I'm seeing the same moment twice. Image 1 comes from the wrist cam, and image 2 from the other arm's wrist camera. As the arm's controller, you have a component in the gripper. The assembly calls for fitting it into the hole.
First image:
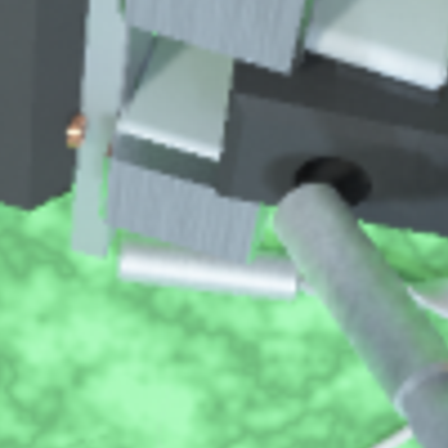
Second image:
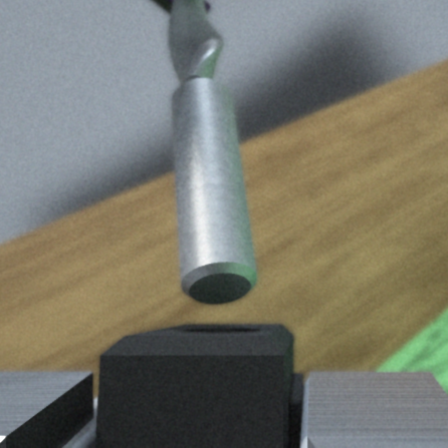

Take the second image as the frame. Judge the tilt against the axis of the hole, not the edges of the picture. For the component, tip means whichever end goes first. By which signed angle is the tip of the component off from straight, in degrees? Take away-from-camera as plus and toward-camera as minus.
-30°
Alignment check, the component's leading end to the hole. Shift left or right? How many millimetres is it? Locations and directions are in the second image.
Right, 0.5 mm
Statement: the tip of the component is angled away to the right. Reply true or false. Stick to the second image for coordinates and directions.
true
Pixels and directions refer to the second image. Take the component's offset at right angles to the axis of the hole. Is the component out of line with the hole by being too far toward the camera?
Yes
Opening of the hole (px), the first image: [332, 183]
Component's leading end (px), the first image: [302, 208]
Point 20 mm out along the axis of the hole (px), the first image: [322, 299]
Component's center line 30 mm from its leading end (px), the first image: [409, 359]
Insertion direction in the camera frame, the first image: [-0.03, -0.83, 0.56]
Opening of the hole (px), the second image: [223, 329]
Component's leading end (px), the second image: [220, 289]
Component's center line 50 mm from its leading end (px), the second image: [196, 44]
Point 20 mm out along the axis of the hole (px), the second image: [226, 182]
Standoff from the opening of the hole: 5.3 mm
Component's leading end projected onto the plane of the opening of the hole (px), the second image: [219, 331]
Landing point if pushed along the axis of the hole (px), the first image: [305, 178]
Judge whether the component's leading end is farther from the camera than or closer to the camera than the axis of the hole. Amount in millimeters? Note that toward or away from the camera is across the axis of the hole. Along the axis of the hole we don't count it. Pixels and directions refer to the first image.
Closer, 0.3 mm
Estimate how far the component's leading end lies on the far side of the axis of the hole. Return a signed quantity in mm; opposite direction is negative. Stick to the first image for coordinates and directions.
-0.3
